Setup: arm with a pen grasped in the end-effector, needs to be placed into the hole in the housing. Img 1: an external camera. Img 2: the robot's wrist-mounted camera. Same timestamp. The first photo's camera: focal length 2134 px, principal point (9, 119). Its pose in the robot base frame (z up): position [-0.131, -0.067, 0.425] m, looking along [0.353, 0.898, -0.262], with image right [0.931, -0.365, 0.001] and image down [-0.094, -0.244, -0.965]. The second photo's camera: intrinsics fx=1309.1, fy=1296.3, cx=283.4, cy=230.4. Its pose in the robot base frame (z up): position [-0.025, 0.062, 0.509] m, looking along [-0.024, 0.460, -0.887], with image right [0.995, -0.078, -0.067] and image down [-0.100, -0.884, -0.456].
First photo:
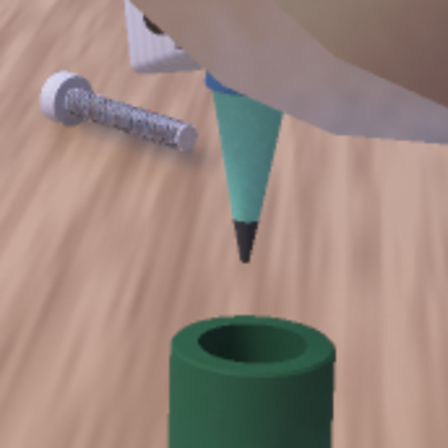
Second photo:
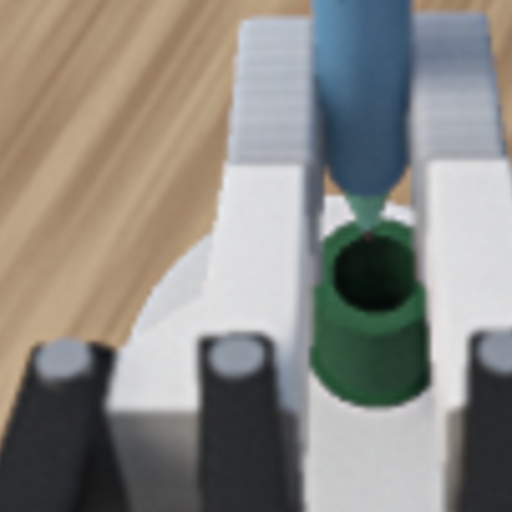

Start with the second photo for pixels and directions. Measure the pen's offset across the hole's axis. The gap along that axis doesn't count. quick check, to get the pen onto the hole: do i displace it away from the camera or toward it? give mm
toward the camera, 1 mm
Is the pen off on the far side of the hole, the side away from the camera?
Yes
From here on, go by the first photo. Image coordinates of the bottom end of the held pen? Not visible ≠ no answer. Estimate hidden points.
(244, 261)
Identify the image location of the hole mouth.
(252, 343)
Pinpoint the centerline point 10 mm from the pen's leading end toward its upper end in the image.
(247, 180)
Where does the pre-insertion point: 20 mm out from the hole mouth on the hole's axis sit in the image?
(258, 182)
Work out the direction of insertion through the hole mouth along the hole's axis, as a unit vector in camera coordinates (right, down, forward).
[0.00, 0.97, 0.26]
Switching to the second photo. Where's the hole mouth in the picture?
(375, 273)
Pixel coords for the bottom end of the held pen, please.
(368, 237)
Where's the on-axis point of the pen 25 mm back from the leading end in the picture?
(365, 147)
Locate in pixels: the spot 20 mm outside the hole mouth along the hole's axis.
(374, 210)
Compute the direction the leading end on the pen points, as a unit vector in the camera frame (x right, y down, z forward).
[0.07, 0.46, 0.89]
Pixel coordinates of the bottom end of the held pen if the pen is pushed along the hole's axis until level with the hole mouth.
(368, 267)
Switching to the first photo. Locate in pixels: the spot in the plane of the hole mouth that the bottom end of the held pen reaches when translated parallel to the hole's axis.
(242, 341)
